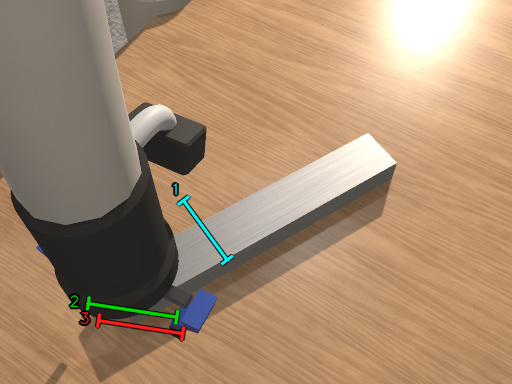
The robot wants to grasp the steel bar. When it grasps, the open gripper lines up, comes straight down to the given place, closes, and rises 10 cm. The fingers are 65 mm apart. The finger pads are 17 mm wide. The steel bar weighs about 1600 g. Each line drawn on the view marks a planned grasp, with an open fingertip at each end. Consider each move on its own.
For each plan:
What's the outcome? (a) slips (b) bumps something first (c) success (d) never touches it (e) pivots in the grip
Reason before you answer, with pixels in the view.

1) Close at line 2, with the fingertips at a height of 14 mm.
Open fingertips: (88, 303) and (176, 317)
Way in: clear.
The fingers overlap it by 9 mm from their tips.
They meet a corner or a slope.
That's too steep for friction to hold.
Answer: a

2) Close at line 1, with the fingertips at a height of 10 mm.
Open fingertips: (183, 200) and (227, 260)
Way in: a finger hits the steel bar at (237, 246).
Answer: b
